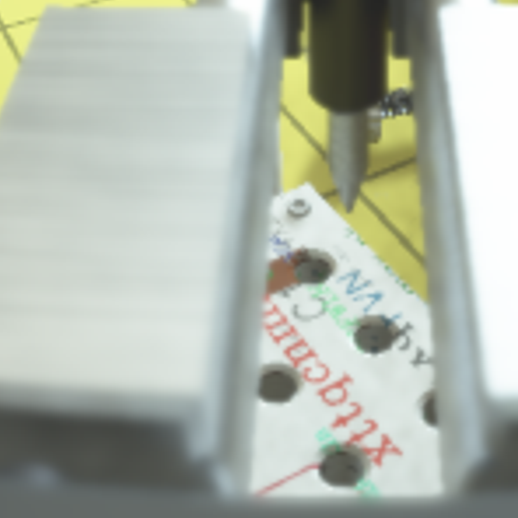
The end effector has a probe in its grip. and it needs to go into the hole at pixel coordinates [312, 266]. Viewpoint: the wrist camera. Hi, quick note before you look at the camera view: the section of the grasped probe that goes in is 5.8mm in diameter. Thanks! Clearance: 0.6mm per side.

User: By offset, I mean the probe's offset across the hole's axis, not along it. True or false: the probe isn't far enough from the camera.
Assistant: True
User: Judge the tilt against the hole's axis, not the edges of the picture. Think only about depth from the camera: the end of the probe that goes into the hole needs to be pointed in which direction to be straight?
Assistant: Away from the camera
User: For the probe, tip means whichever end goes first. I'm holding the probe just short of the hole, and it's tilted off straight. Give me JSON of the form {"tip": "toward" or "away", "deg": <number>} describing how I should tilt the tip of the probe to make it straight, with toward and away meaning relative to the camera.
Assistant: {"tip": "away", "deg": 4}
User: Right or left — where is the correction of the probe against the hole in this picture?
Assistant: Left
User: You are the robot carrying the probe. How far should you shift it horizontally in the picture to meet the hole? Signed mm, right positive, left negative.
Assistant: -6.1 mm
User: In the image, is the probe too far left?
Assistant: No
